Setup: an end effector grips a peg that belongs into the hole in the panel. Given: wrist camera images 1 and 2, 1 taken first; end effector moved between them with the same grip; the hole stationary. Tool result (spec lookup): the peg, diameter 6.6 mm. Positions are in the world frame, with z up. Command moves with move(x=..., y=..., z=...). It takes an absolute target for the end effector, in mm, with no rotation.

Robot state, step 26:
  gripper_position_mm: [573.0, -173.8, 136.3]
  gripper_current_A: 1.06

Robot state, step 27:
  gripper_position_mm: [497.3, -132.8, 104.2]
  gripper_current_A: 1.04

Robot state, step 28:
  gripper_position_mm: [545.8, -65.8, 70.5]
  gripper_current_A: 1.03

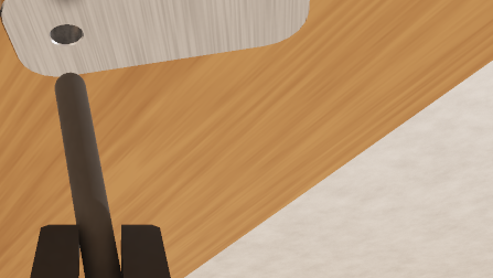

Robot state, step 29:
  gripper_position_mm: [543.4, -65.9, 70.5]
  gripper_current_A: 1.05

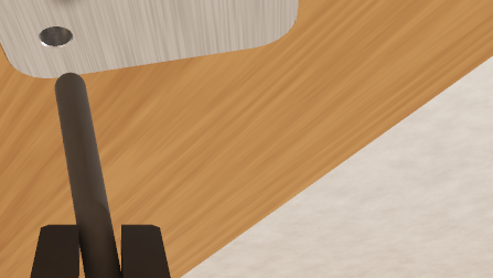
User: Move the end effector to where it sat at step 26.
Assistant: move(x=573.0, y=-173.8, z=136.3)
